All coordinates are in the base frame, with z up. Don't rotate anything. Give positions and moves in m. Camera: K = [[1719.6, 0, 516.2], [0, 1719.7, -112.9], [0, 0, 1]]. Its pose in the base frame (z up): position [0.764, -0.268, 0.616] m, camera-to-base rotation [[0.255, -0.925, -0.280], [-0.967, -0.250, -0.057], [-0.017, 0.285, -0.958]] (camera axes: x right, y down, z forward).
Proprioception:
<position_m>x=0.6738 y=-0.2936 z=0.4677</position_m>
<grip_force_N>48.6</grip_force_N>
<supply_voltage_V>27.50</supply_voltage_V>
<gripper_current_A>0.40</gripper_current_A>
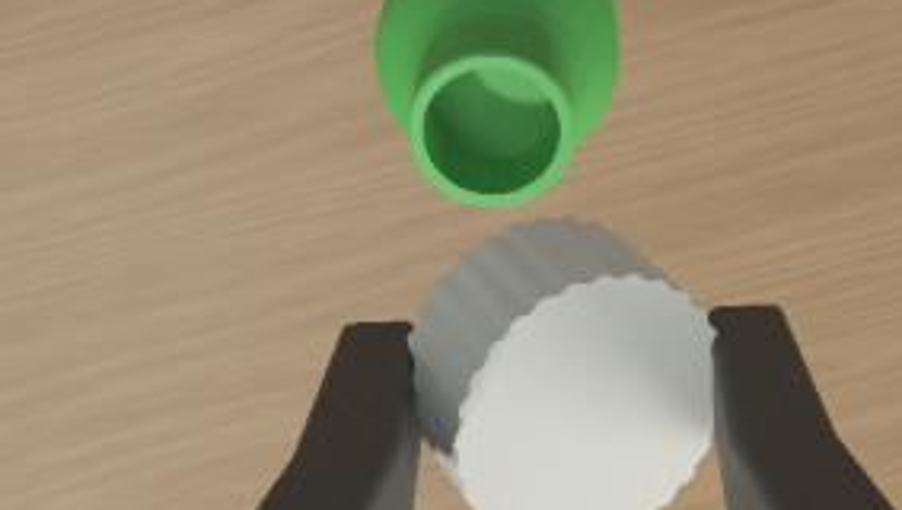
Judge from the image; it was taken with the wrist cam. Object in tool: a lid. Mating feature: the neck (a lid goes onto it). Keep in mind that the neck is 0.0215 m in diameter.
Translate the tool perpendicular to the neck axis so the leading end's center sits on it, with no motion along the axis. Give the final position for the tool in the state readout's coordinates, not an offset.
x=0.6726 y=-0.2879 z=0.4677
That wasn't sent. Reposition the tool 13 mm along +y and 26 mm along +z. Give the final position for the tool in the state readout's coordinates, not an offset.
x=0.6738 y=-0.2806 z=0.4937
